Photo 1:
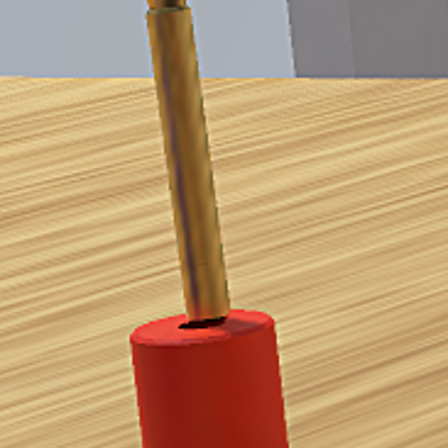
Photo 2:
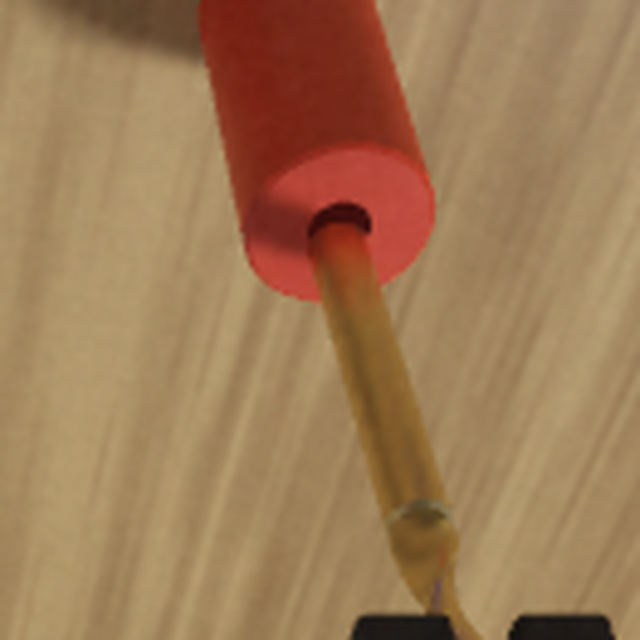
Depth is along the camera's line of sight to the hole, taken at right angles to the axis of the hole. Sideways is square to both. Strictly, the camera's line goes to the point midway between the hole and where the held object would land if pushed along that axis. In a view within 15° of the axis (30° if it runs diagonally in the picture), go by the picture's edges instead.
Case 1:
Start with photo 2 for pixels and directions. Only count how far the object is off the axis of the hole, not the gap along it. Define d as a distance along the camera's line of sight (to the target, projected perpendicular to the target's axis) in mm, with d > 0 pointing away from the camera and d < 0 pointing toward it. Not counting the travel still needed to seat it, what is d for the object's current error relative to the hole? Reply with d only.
0.9
